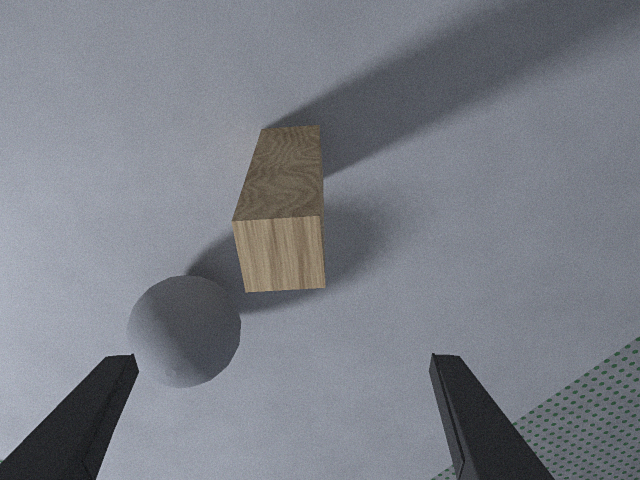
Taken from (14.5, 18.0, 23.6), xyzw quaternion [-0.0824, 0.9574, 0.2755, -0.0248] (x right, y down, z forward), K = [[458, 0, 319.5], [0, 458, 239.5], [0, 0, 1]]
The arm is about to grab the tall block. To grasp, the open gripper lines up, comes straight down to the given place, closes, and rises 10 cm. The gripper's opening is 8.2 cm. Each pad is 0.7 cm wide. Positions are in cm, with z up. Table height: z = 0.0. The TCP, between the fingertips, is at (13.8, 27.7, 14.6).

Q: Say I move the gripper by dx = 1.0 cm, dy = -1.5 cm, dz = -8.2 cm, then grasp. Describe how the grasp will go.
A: It's held firmly, and lifts cleanly.

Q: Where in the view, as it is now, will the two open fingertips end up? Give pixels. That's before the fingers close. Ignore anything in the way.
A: (176, 184) and (375, 183)

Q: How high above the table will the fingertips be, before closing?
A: 6.4 cm

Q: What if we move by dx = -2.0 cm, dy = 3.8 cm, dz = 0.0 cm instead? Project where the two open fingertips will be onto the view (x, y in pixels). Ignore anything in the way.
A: (204, 450) and (454, 450)

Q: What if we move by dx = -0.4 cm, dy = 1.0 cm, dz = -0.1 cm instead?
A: (154, 384) and (433, 383)

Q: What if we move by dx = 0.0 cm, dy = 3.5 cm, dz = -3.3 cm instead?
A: (169, 360) and (384, 360)

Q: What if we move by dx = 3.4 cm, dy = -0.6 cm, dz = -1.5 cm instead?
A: (34, 294) and (313, 293)
